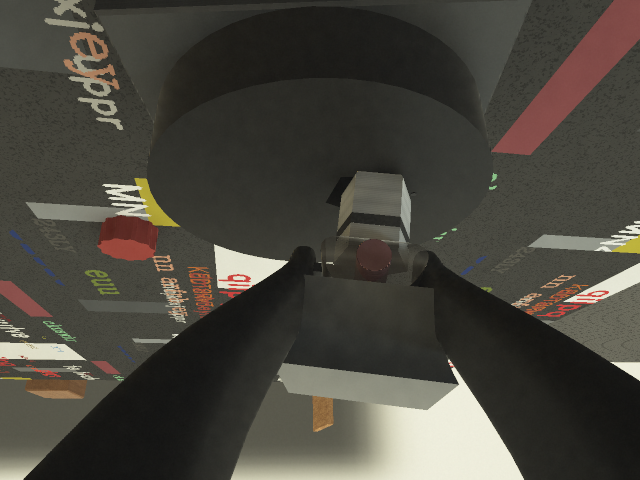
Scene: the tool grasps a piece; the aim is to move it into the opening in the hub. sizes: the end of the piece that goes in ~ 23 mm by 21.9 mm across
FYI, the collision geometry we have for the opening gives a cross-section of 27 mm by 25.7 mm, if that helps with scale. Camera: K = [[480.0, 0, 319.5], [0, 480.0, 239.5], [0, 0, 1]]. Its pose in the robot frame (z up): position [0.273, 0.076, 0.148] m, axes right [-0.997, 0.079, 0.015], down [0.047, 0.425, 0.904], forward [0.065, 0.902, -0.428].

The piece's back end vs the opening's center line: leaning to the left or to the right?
left
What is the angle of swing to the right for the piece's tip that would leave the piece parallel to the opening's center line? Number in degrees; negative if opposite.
-8
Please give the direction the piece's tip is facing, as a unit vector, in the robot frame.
[-0.14, 0.03, -0.99]
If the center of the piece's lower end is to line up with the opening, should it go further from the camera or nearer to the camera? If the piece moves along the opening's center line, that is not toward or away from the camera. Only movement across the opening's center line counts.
further
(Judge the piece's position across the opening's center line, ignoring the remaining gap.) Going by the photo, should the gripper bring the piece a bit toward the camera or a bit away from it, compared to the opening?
A bit away from the camera, 5.7 mm.
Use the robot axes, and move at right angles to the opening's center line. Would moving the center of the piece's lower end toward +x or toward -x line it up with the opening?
+x
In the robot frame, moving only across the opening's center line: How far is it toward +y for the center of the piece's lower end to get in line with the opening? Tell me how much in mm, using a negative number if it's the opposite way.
5.9
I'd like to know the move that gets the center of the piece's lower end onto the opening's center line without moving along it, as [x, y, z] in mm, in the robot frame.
[3.8, 5.9, 0.0]
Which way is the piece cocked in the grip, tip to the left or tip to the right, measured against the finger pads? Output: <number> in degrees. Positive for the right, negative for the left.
4
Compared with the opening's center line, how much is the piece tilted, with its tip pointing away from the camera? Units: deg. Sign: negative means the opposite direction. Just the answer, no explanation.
2
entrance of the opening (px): [365, 195]
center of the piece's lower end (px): [377, 189]
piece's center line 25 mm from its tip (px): [371, 258]
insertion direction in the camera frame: [-0.01, -0.90, 0.43]
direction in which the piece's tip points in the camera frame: [0.13, -0.89, 0.44]
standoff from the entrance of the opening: 1.6 mm
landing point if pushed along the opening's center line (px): [377, 185]
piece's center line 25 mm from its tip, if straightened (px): [382, 260]
